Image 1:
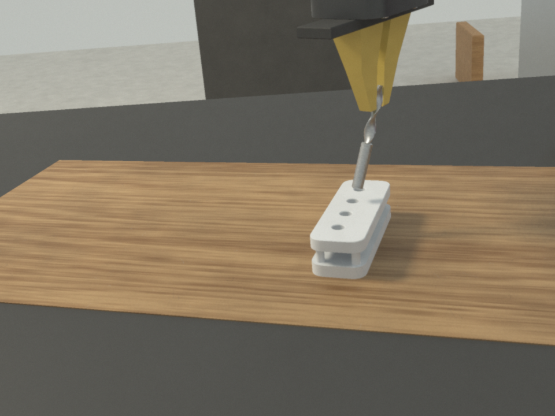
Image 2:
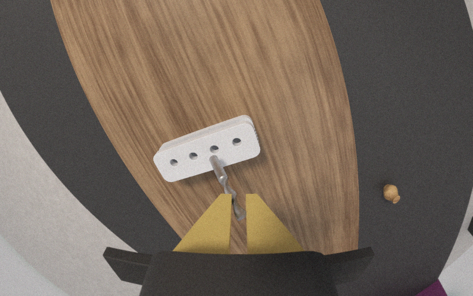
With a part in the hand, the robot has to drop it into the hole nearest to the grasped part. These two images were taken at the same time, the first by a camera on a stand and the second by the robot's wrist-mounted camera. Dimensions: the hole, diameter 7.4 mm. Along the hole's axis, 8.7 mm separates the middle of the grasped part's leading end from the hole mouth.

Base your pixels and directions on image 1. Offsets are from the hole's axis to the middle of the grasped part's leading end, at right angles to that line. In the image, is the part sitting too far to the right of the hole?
Yes
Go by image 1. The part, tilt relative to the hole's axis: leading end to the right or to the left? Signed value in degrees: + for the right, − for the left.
-14.9
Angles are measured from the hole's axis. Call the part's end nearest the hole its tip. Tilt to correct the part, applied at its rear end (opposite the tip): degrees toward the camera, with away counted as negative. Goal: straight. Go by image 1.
15.2°
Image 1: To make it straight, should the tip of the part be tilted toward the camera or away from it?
The tip should be tilted 15.2° away from the camera.
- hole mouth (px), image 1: x=353, y=200
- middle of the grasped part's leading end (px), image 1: x=357, y=188
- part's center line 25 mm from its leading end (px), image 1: x=365, y=149
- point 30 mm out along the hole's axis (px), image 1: x=351, y=155
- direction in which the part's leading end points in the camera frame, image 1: [-0.20, 0.97, 0.16]
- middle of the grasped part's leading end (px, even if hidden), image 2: x=213, y=158
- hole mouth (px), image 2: x=214, y=149
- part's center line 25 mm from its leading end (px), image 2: x=222, y=177
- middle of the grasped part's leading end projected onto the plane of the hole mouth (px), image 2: x=214, y=153
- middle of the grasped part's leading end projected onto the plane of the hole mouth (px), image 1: x=357, y=201
